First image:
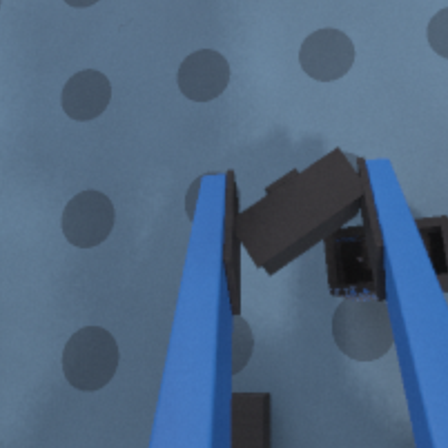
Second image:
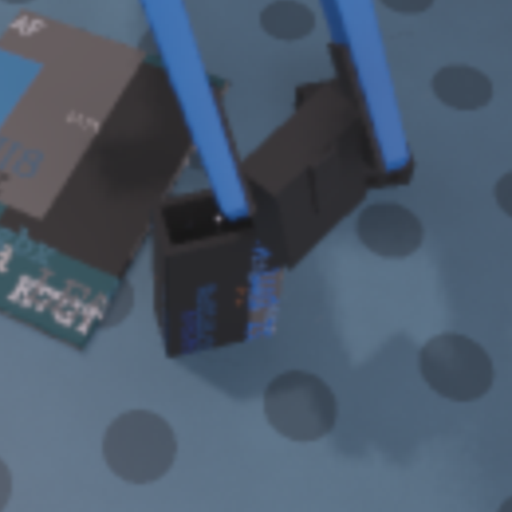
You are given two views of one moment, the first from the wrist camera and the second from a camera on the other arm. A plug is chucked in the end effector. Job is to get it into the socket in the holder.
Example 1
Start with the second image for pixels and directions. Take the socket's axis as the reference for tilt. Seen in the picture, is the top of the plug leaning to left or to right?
left
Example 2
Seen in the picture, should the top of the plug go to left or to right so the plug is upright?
right
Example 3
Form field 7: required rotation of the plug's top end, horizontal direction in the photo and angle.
Right, 9°
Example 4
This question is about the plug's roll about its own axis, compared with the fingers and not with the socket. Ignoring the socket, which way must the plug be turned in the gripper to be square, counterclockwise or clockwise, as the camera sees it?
It must be turned clockwise in the gripper.
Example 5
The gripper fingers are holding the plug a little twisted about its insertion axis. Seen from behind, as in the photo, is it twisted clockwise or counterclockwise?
Counterclockwise
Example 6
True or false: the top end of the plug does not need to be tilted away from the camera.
False
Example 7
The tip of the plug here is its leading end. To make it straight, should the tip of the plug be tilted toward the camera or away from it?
The tip should be tilted 4° toward the camera.
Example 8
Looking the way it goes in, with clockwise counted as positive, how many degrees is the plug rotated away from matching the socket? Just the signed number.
-29
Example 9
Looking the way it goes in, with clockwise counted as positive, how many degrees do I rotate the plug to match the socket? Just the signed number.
+29
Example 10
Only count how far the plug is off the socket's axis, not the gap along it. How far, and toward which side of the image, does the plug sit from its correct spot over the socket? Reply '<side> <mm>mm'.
right 17.9mm
